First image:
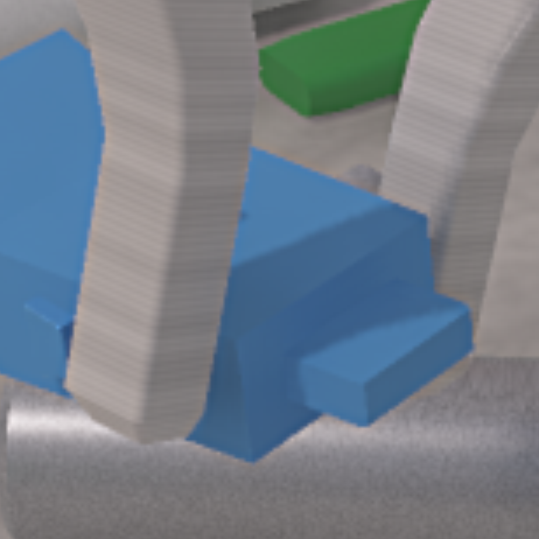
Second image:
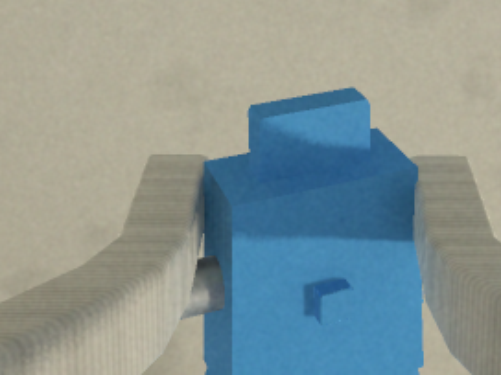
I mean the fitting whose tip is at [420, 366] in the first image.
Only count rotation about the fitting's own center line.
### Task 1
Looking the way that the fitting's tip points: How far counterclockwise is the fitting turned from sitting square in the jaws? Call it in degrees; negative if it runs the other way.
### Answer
-22
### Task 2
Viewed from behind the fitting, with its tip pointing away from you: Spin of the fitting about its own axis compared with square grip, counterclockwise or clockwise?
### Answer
Clockwise
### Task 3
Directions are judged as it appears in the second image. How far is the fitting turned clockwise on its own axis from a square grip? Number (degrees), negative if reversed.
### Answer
-22
